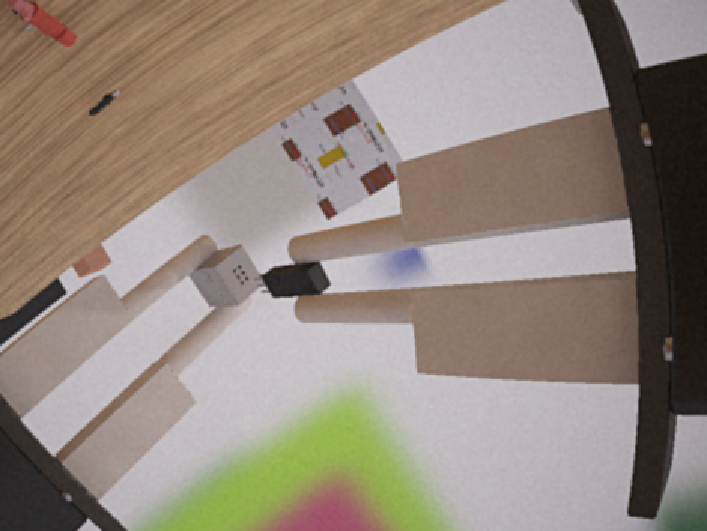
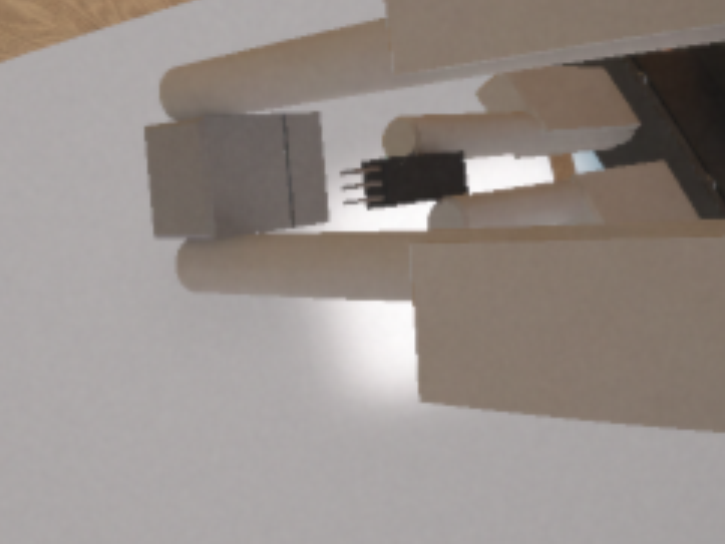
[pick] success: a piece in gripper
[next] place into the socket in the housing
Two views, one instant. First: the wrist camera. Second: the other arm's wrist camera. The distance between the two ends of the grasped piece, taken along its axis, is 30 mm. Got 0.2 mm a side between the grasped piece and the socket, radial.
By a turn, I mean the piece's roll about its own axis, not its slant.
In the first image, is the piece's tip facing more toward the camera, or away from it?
away
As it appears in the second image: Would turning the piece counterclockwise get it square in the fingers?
yes
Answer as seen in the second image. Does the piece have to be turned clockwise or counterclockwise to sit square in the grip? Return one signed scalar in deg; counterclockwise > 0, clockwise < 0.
28
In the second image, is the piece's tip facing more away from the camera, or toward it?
toward
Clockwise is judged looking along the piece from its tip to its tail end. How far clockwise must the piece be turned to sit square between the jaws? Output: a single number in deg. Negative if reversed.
-28
